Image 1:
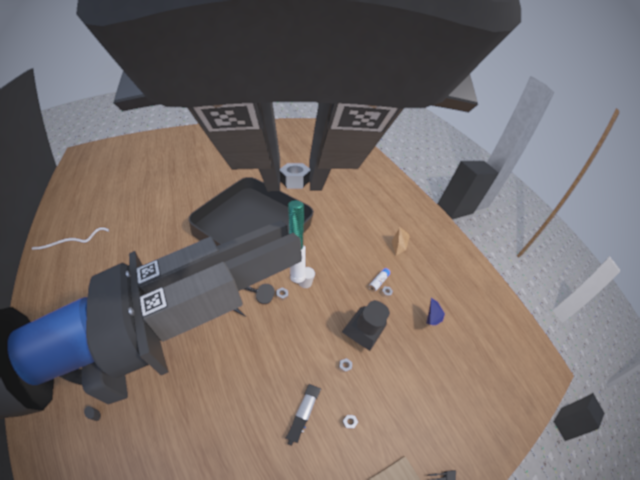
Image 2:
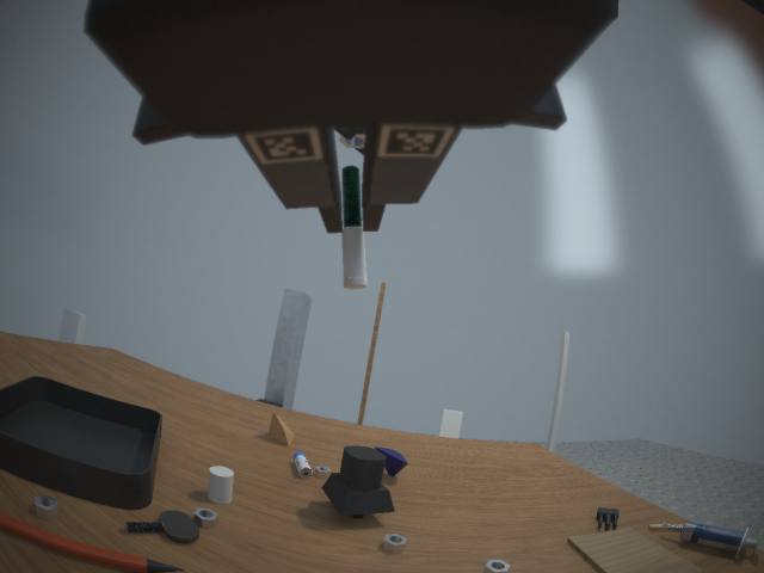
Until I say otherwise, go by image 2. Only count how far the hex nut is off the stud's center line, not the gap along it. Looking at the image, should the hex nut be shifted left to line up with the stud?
Yes
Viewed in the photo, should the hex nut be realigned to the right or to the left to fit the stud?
Left
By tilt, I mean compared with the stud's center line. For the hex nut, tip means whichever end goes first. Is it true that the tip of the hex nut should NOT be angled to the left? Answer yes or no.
yes
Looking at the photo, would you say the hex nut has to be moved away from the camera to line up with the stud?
Yes
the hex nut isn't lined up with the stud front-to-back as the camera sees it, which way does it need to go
back, away from the camera
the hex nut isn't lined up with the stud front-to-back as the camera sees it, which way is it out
forward, toward the camera
